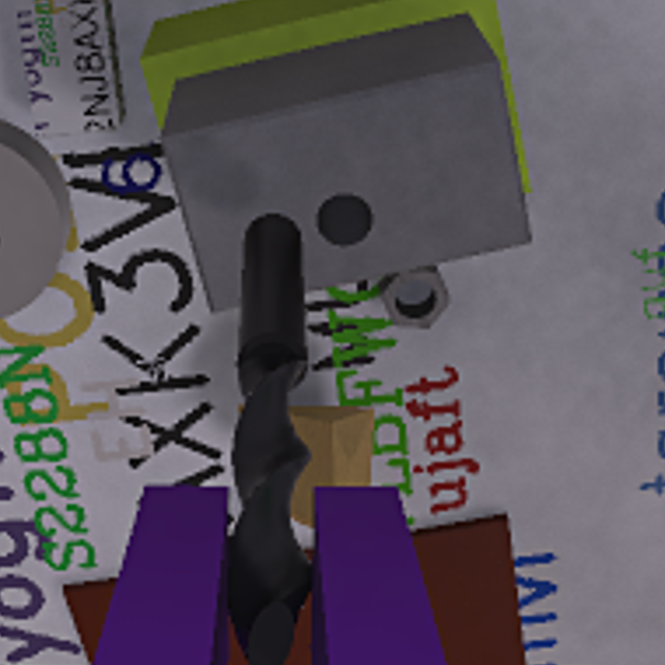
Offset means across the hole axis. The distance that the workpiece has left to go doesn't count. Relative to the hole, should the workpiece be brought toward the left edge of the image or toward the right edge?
It should be brought toward the right edge.
